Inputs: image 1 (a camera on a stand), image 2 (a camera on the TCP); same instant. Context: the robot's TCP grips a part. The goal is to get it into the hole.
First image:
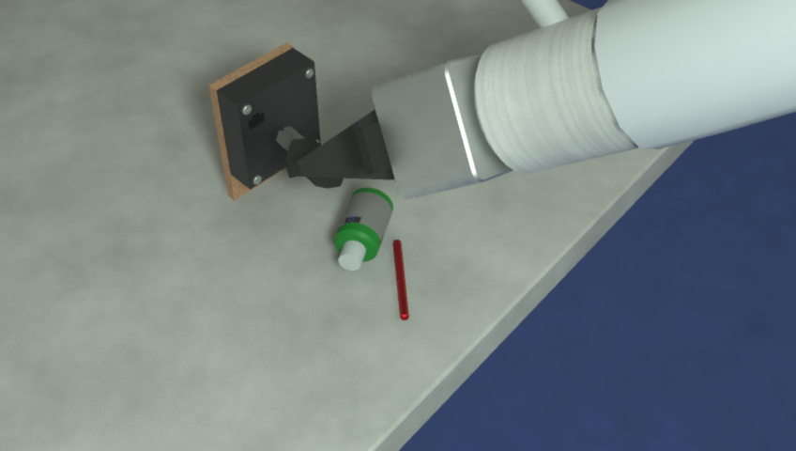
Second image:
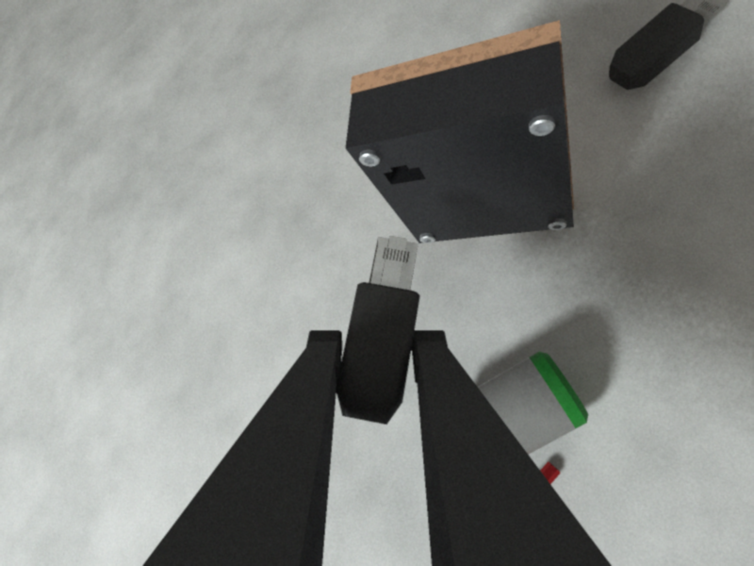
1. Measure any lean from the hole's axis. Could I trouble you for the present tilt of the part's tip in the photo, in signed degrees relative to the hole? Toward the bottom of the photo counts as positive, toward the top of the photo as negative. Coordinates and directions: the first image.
-5°
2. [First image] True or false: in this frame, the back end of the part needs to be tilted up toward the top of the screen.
True
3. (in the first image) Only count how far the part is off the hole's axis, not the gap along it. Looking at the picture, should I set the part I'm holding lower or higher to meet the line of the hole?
lower
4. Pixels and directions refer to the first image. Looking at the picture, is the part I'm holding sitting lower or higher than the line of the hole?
higher
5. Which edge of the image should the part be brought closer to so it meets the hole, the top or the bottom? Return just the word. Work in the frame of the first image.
bottom
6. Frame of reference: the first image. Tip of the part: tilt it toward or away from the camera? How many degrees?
Toward, 4°
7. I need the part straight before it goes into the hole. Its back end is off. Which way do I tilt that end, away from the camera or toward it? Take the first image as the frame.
Away from the camera.
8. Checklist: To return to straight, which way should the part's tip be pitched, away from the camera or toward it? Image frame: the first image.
The tip should be pitched 4° toward the camera.
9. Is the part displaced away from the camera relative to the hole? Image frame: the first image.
No
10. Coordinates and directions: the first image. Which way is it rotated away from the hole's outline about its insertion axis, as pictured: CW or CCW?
CW
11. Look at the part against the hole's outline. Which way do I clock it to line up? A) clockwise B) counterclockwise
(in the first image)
B
